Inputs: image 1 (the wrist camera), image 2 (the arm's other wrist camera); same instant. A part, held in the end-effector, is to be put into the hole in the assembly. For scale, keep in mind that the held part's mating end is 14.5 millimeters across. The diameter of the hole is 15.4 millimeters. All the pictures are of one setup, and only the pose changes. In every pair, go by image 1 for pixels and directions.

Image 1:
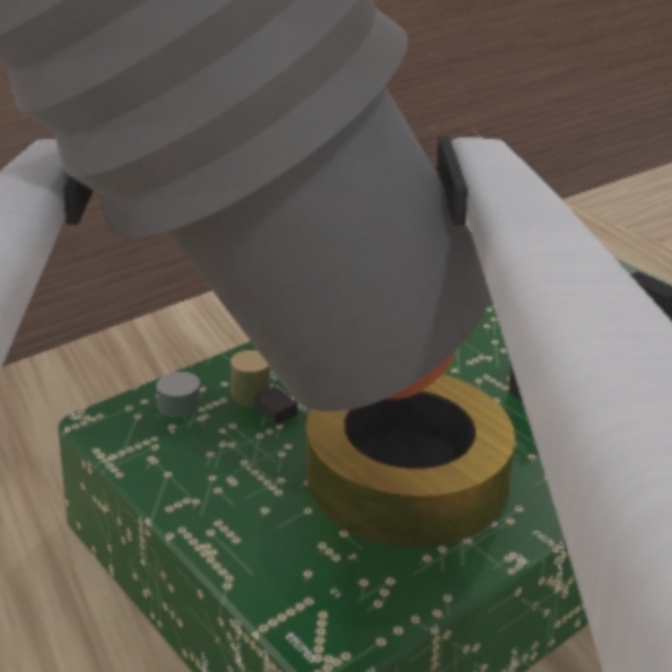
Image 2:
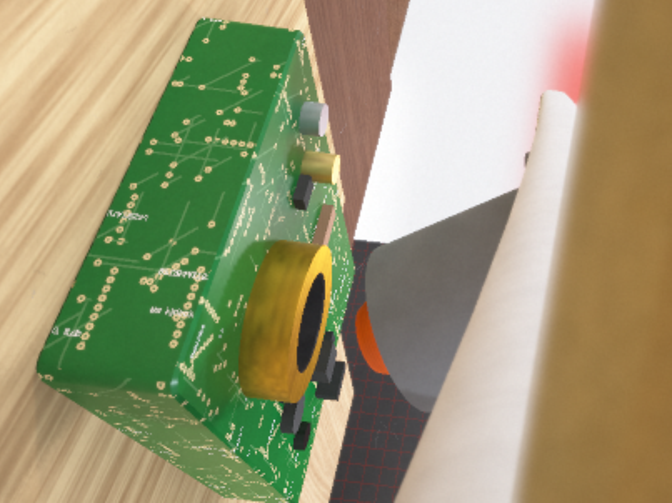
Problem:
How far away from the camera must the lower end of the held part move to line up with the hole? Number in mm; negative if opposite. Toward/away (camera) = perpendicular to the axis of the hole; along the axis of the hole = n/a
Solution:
+2.7
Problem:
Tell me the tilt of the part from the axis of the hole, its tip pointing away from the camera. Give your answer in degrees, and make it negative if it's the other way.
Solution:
+4
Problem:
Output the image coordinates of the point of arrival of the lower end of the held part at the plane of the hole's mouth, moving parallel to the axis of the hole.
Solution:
(411, 441)
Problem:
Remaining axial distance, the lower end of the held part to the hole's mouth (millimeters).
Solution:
10.5 mm

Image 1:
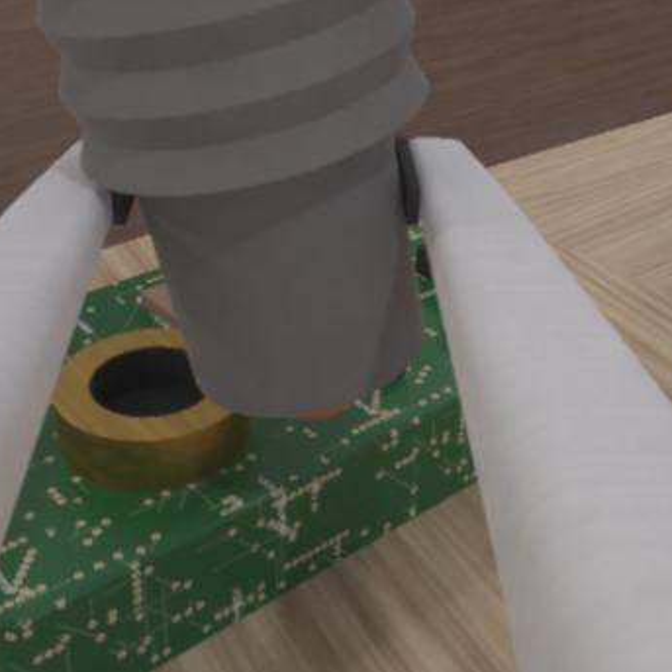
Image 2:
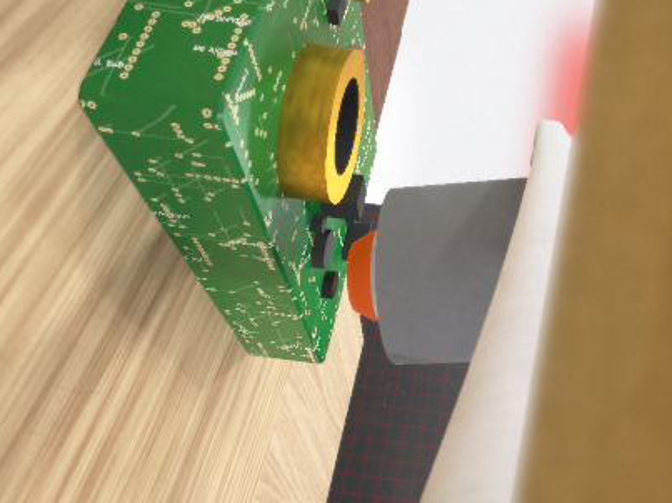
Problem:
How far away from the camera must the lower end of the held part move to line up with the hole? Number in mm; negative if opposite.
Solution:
+11.2
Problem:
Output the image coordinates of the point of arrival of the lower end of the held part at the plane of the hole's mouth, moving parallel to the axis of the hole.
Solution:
(319, 427)
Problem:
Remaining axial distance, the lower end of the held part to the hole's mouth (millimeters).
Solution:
5.2 mm

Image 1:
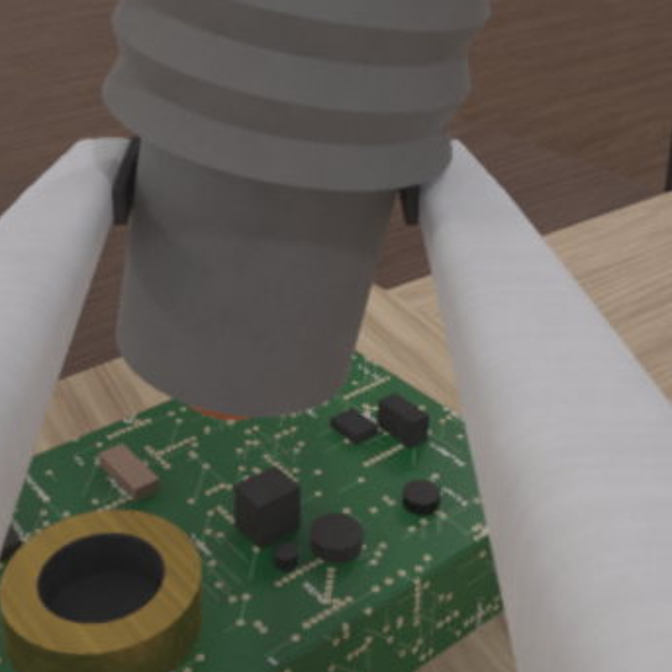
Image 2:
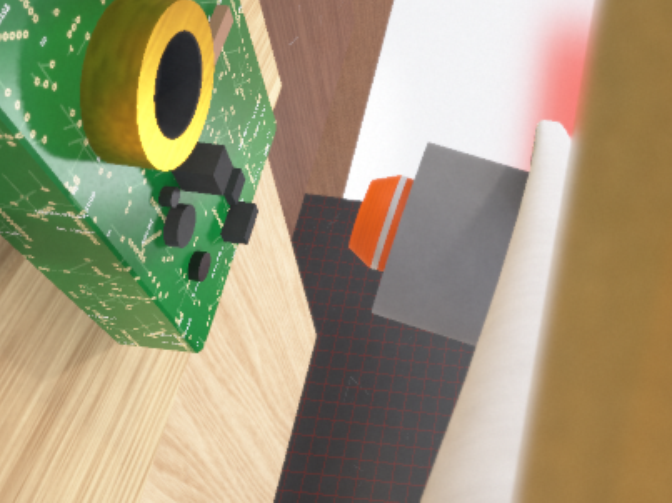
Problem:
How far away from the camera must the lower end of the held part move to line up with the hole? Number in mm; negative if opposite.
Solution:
+3.3
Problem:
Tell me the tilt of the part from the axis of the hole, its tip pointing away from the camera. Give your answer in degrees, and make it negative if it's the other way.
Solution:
+2
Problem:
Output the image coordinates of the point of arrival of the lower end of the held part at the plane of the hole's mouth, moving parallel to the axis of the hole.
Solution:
(230, 580)
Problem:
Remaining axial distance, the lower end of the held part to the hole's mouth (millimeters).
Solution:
27.5 mm

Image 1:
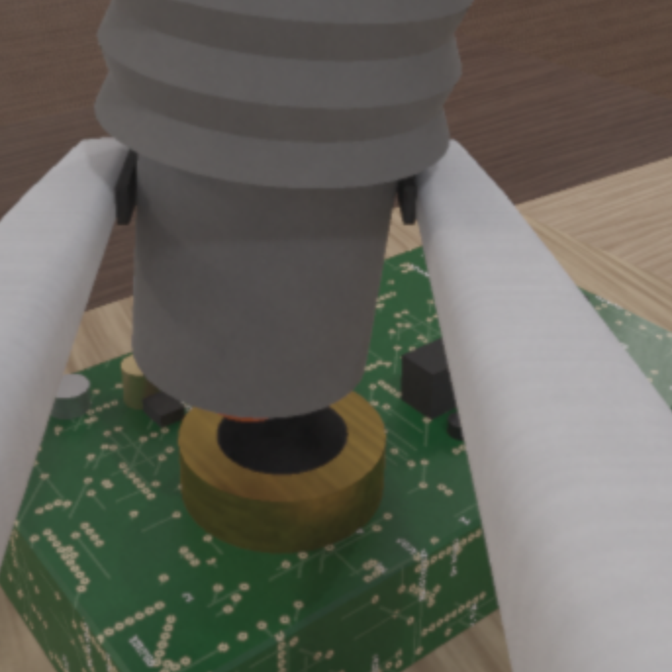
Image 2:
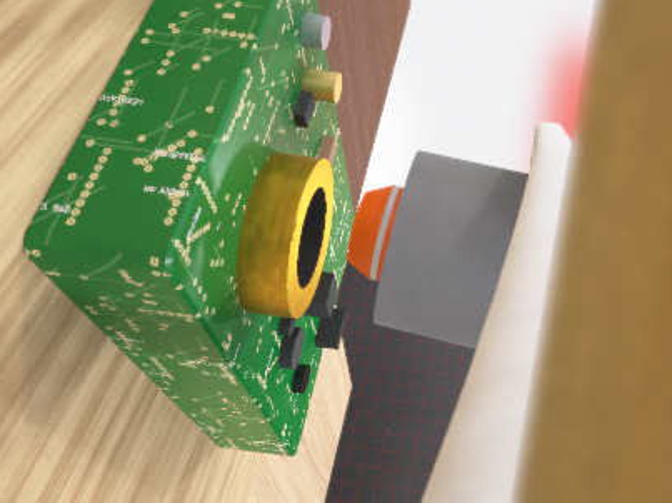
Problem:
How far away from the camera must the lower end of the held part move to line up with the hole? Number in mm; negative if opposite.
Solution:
+2.4
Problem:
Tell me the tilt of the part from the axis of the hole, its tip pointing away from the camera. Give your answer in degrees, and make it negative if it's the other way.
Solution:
0
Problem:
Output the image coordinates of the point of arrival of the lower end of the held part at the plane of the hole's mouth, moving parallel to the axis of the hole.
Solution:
(246, 445)
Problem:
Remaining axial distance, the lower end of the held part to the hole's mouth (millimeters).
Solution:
7.3 mm

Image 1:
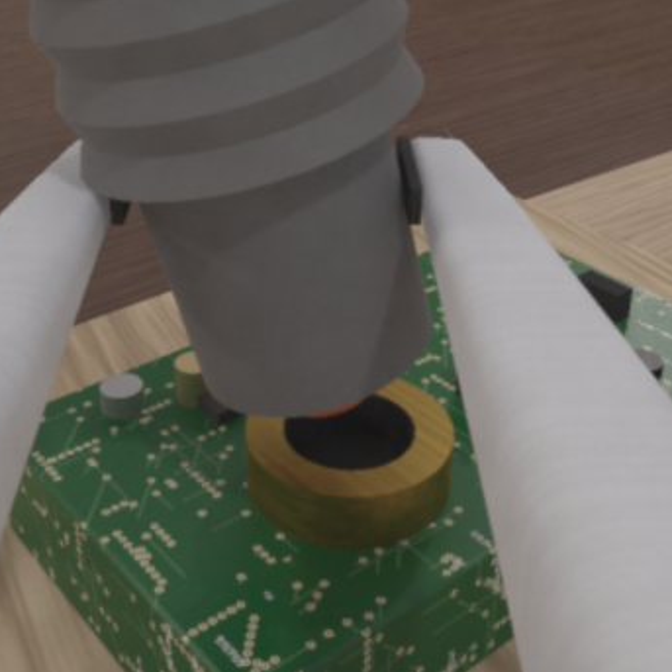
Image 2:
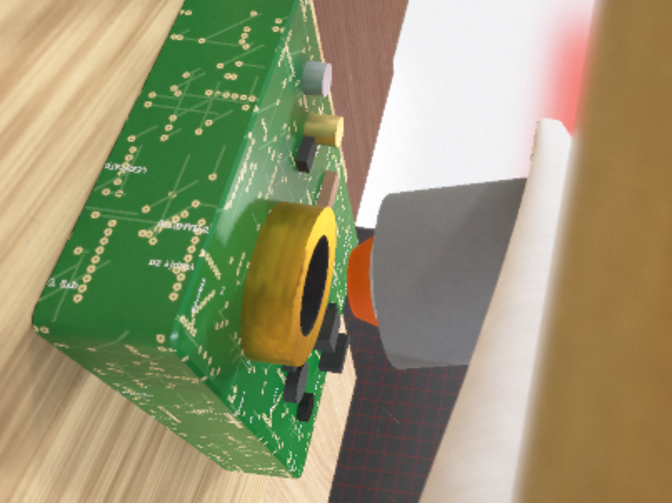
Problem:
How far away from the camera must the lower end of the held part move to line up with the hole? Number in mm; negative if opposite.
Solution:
+1.8
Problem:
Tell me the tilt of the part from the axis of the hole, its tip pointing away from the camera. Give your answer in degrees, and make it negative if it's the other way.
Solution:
+1
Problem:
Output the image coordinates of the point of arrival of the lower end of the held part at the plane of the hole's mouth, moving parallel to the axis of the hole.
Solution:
(328, 436)
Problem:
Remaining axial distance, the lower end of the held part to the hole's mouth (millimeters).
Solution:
6.9 mm

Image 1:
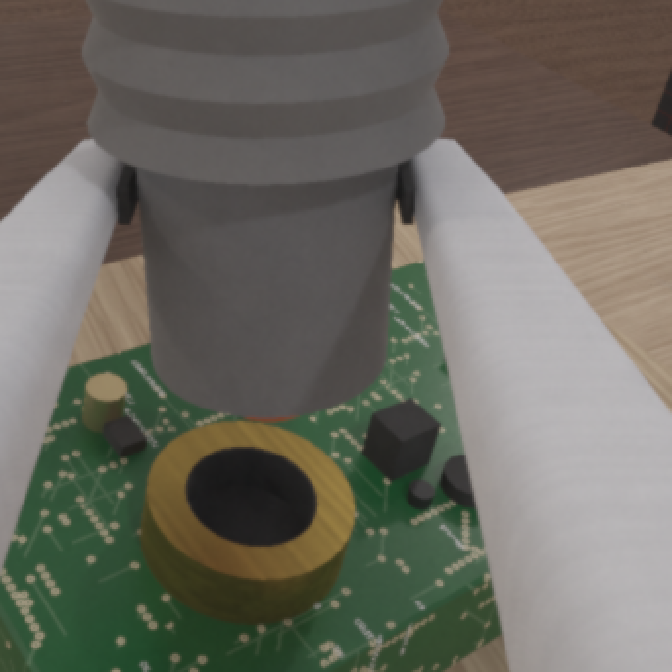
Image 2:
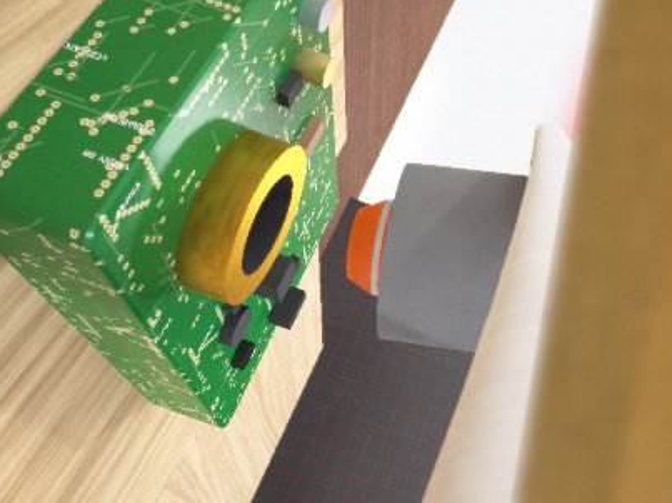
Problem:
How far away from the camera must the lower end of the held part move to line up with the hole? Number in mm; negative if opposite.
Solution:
-3.0
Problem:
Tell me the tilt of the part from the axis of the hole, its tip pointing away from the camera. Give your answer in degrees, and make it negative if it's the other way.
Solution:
-4
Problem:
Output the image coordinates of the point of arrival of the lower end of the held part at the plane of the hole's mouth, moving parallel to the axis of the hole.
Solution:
(252, 475)
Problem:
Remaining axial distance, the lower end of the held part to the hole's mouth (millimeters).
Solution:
12.7 mm
